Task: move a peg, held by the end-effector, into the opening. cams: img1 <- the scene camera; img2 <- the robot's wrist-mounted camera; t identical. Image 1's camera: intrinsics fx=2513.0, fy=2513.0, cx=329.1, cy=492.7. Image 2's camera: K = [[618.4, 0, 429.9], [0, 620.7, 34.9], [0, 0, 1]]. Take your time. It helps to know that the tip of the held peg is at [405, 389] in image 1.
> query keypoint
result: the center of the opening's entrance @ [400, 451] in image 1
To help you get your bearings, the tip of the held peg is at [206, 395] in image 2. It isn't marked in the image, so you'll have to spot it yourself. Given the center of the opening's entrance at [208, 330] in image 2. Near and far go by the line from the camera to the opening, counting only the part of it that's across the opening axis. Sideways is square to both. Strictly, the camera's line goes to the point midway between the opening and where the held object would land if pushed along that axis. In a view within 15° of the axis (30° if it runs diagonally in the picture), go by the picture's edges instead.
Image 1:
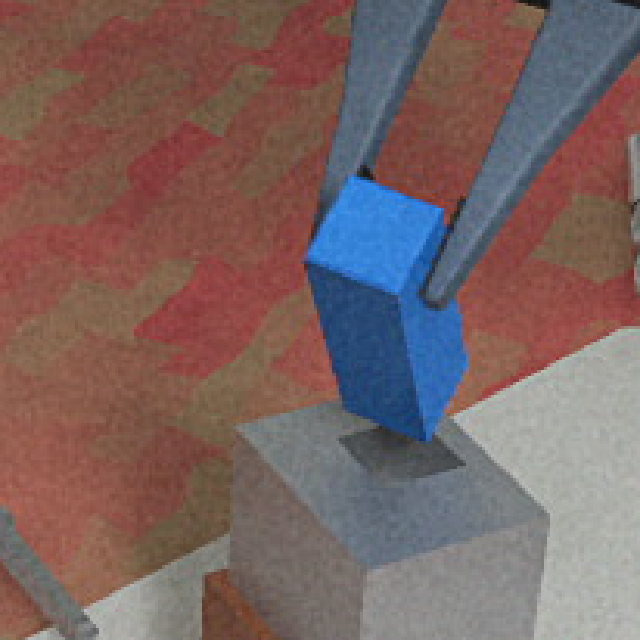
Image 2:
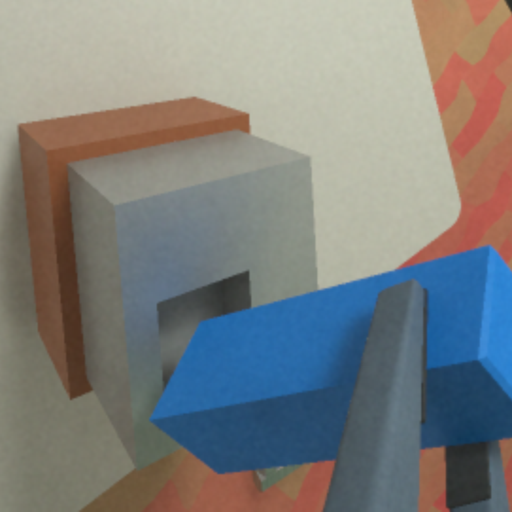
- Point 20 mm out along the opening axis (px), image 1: [407, 381]

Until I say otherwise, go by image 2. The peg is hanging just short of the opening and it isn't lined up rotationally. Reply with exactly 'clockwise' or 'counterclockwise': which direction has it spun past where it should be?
counterclockwise

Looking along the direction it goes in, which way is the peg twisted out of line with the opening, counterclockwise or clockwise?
It's twisted 33° counterclockwise out of line.
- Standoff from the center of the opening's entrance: 11 mm
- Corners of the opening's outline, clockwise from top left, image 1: [335, 438], [417, 415], [466, 465], [384, 489]

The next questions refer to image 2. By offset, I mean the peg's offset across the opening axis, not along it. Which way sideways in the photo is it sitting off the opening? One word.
left

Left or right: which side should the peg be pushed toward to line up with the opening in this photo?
right
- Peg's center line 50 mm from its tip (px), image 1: [385, 295]

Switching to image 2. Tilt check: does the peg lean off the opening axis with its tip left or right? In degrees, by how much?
Left, 32°

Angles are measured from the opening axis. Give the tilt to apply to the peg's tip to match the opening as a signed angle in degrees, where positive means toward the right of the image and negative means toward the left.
+32°
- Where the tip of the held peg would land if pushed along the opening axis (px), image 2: [188, 374]

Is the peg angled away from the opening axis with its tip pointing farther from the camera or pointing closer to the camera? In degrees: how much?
Farther, 8°

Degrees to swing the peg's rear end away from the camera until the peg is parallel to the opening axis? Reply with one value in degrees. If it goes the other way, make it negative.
8
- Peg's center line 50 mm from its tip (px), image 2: [383, 360]

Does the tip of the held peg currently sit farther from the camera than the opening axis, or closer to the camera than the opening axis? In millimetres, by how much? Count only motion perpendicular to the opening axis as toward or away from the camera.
Farther, 5 mm

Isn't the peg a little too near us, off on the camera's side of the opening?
No
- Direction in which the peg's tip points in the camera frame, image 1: [0.12, 0.38, 0.92]
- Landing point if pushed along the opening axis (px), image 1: [402, 427]
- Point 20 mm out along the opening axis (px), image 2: [244, 366]

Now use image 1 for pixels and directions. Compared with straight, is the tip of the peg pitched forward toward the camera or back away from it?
The tip is pitched back away from the camera.

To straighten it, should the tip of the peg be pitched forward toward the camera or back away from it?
The tip should be pitched forward toward the camera.
